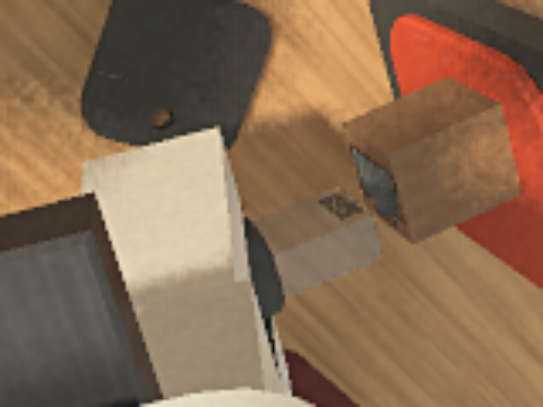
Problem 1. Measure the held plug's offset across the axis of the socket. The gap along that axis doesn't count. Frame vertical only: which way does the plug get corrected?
Toward the top

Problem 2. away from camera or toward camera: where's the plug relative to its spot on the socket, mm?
toward camera, 6.6 mm

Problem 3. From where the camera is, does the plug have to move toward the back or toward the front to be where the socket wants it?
back
